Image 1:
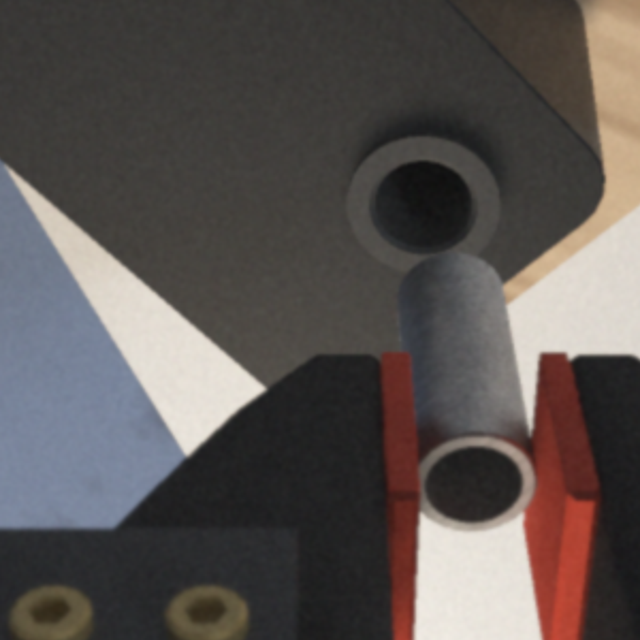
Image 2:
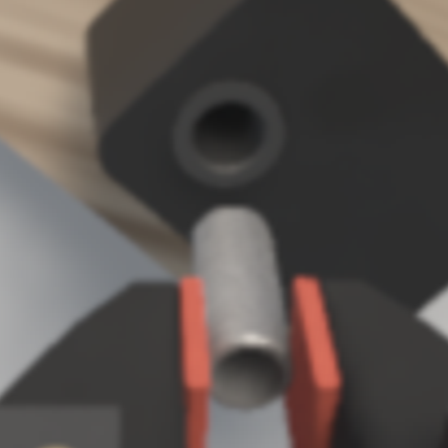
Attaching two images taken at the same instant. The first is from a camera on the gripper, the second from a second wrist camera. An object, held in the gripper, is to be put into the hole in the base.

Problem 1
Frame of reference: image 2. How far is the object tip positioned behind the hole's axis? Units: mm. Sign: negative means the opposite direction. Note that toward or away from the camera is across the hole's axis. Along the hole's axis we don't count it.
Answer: 1.9

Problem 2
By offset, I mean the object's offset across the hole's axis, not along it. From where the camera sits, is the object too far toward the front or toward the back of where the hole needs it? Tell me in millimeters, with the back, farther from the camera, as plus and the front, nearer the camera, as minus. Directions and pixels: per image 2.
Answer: +1.9 mm

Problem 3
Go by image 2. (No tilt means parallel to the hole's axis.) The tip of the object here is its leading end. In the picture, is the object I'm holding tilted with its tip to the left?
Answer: No

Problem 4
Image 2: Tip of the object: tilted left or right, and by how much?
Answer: Right by 5°

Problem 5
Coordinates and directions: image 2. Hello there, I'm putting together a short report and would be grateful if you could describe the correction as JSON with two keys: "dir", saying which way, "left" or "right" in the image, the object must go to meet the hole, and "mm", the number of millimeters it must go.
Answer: {"dir": "right", "mm": 4.2}

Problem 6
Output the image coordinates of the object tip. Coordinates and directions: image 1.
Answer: [450, 299]

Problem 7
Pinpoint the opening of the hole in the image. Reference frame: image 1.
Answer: [423, 207]

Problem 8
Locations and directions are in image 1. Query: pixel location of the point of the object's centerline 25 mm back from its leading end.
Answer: [471, 463]

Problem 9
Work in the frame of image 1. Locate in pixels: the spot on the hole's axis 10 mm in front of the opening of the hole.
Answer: [419, 252]

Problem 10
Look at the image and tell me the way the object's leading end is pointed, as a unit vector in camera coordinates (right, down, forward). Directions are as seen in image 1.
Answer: [0.00, -0.57, 0.83]

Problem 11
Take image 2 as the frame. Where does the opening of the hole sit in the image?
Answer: [229, 136]

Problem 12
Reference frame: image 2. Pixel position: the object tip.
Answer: [231, 241]

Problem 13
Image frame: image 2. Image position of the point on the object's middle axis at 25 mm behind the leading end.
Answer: [246, 360]

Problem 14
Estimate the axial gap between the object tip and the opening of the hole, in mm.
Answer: 24.0 mm

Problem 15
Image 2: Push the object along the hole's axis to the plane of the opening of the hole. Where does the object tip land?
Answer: [205, 156]

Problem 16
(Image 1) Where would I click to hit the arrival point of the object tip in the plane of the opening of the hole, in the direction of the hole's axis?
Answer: [456, 182]

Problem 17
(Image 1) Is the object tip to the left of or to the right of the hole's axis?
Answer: right
